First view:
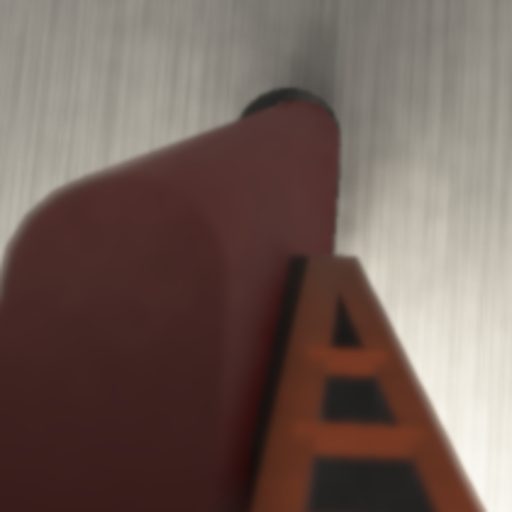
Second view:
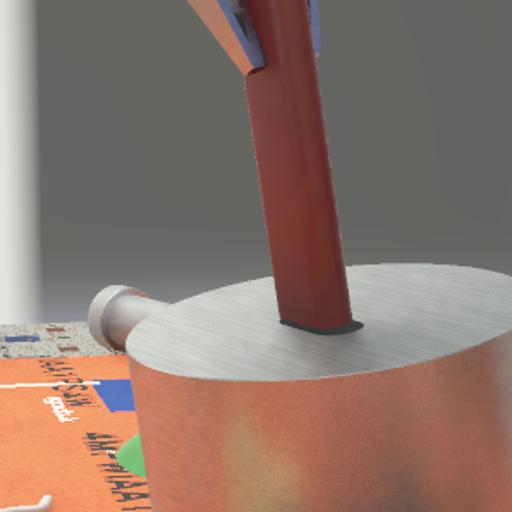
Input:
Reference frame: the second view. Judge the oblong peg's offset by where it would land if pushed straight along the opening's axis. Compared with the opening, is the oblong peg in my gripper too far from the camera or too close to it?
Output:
It's too close to the camera.
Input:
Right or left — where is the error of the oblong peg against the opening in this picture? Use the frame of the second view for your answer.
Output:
Left
